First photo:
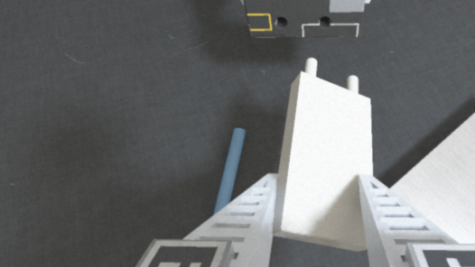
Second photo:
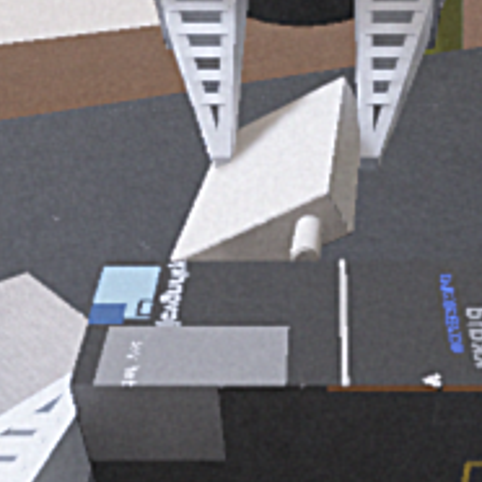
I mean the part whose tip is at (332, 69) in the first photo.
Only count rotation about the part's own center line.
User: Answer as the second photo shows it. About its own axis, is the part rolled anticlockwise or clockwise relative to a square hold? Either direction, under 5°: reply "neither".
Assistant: anticlockwise
